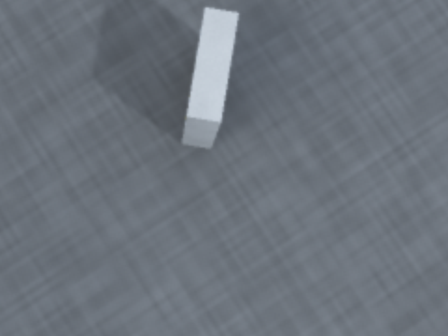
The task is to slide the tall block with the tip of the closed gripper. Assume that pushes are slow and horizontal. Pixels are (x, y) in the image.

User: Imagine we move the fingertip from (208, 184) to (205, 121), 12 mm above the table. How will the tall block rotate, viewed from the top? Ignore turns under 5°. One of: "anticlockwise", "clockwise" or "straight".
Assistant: straight
